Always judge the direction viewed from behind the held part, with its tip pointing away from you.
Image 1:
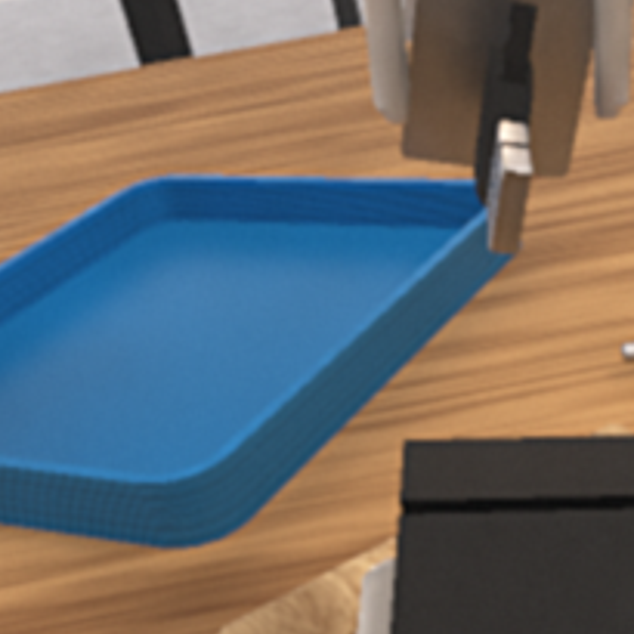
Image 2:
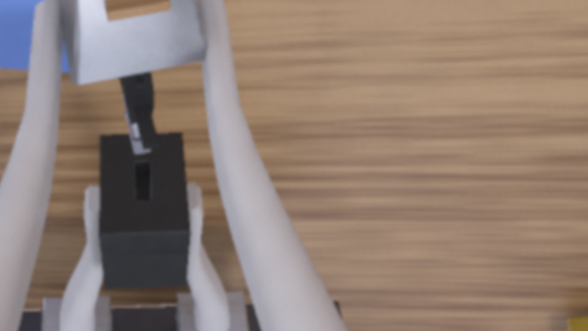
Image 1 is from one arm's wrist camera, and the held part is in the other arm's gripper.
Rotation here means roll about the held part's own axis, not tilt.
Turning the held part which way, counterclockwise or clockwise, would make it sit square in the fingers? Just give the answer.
clockwise

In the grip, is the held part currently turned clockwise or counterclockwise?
counterclockwise
